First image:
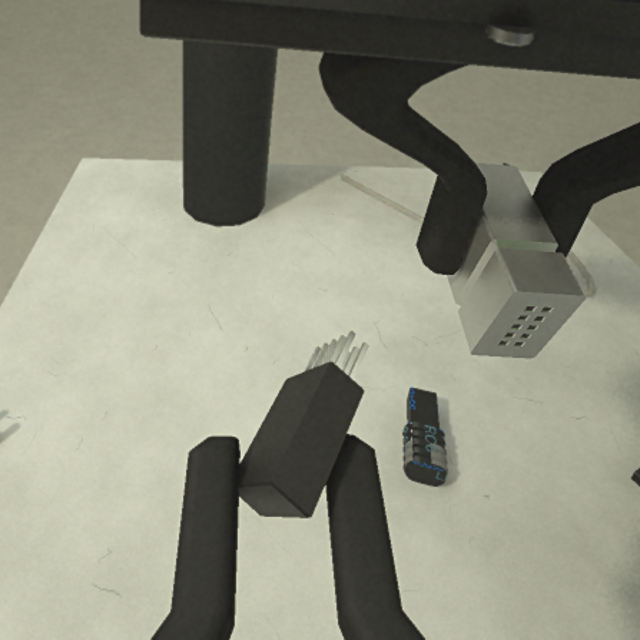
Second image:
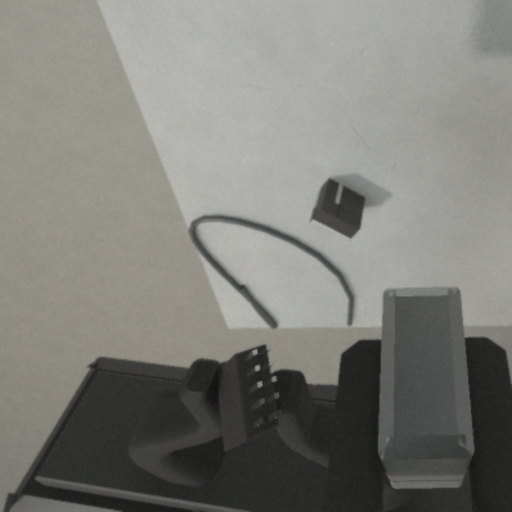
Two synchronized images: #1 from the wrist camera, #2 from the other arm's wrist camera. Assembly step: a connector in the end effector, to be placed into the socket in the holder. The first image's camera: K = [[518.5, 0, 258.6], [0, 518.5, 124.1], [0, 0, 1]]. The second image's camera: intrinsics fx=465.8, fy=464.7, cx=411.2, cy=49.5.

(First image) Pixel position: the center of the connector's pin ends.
x=341, y=346
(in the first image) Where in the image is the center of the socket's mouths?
x=524, y=327
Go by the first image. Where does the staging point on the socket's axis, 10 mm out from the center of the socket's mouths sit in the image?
x=551, y=394
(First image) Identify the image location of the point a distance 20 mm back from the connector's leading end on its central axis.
x=279, y=473
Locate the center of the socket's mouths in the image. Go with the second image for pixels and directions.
x=425, y=411
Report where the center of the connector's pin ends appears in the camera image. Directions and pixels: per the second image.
x=267, y=381
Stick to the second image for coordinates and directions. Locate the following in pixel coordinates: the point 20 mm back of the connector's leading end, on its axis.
x=239, y=402
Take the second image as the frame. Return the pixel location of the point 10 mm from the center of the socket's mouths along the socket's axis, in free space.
x=425, y=424
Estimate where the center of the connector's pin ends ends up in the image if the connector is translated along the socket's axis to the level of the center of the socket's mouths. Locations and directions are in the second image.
x=264, y=378
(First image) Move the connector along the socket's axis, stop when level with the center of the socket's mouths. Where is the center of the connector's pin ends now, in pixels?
x=339, y=333
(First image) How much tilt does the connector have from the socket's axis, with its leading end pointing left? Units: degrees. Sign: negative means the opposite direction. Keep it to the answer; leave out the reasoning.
-28
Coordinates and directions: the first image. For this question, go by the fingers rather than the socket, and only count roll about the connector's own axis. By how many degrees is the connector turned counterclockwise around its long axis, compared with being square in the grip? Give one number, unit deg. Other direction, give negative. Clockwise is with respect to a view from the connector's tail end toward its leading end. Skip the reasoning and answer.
-31
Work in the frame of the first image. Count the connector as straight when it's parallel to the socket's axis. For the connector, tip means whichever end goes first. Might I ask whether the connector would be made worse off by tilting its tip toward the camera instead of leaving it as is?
No
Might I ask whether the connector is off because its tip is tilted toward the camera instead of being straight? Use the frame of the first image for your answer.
No
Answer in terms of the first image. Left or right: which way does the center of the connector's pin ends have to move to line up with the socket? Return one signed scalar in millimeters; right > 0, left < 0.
28
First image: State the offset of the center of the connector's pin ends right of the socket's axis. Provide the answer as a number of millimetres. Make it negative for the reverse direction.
-28
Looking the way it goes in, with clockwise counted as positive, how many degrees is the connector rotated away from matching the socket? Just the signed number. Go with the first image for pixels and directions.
+23
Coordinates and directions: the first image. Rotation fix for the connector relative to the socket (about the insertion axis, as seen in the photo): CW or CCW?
CCW
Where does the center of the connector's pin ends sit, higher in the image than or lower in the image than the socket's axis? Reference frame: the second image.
higher
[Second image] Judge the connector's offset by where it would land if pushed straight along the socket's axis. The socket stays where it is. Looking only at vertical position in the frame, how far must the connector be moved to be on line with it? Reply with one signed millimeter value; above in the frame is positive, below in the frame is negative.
-5 mm
